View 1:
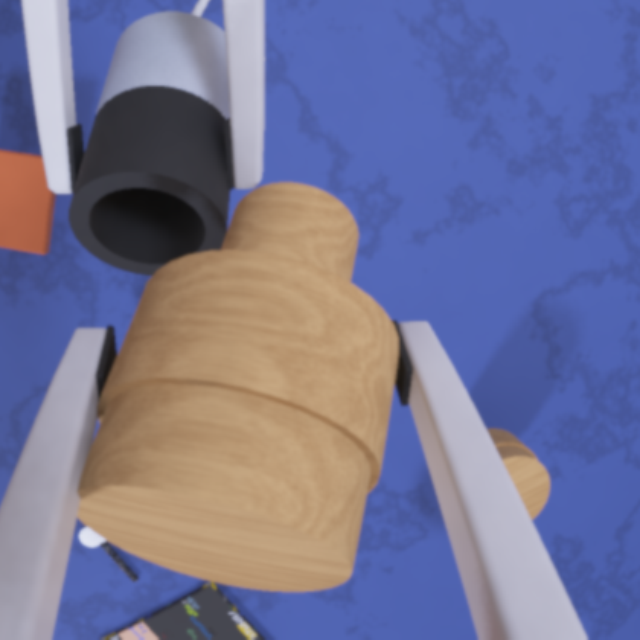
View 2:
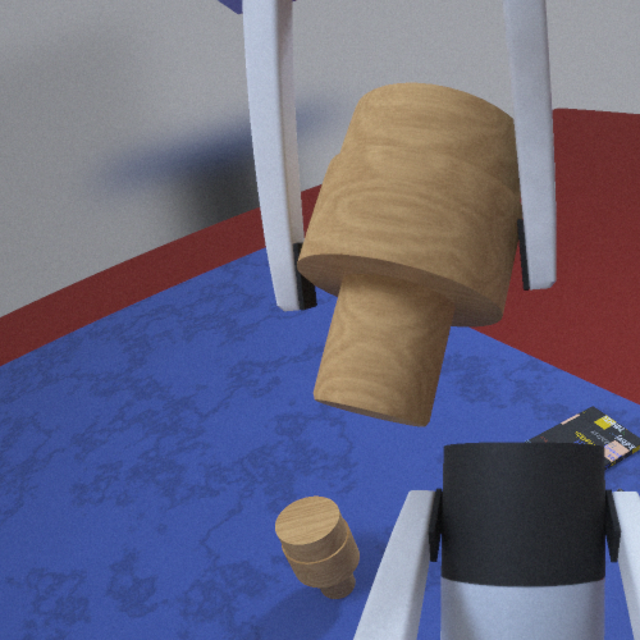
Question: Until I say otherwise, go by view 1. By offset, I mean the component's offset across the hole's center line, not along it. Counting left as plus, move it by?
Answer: 30.0 mm
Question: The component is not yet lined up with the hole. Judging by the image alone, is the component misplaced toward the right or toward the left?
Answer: Toward the right
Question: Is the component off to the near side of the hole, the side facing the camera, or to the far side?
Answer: near
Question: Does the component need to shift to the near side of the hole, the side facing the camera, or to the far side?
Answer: far
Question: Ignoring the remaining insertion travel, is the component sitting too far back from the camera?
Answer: No.
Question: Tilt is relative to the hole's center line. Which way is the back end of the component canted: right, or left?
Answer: It's canted left.
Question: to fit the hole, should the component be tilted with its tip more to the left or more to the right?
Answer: left
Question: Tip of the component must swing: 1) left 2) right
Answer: 1
